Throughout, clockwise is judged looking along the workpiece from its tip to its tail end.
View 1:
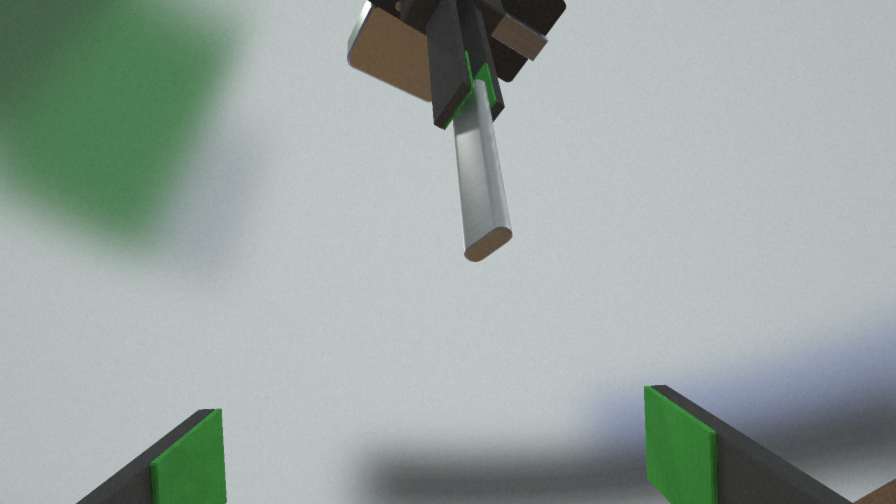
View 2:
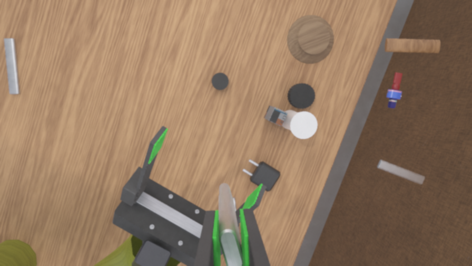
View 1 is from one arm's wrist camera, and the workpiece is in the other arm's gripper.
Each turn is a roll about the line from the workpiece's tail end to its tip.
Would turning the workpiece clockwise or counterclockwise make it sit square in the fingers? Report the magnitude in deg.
Counterclockwise, 14 deg

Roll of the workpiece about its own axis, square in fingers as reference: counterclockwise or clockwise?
Clockwise
